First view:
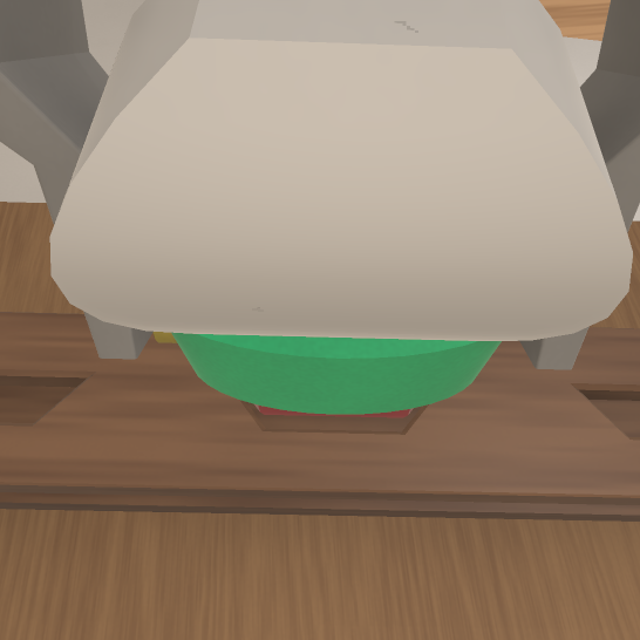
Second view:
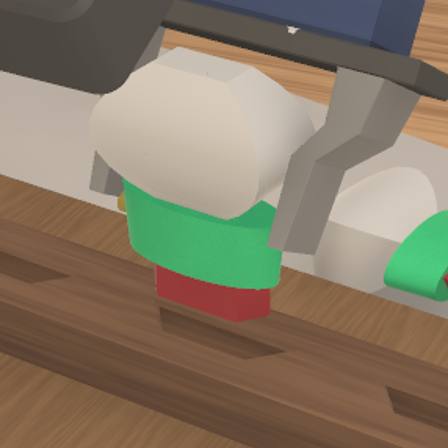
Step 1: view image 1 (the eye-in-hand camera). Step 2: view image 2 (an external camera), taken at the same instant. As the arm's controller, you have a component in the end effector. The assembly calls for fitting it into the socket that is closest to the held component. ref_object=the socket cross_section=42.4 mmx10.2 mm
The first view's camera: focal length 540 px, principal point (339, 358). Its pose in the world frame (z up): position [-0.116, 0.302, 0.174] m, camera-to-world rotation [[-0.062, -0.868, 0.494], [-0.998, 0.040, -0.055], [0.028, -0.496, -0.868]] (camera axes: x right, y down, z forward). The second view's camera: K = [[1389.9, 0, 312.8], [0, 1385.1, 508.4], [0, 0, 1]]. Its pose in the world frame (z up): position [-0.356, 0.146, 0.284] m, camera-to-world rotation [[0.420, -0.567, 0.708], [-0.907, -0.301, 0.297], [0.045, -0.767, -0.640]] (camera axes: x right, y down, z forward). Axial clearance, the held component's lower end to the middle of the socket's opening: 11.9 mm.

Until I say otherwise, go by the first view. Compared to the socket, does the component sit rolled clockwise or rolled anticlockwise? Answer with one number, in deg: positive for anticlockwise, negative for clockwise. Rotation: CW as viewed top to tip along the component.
0.0
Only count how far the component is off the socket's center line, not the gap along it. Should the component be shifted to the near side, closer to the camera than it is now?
No
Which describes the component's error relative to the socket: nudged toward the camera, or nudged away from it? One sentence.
It's nudged toward the camera.
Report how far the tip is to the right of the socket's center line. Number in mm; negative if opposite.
-0.1
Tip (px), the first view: (334, 398)
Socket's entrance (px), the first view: (334, 404)
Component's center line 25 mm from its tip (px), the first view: (337, 318)
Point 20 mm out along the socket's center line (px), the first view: (336, 353)
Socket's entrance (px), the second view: (213, 334)
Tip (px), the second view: (203, 303)
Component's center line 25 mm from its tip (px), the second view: (203, 219)
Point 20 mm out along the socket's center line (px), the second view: (213, 270)
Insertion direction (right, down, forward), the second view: [-0.04, 0.77, 0.64]
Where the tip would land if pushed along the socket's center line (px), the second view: (203, 341)
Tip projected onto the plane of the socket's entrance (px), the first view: (333, 424)
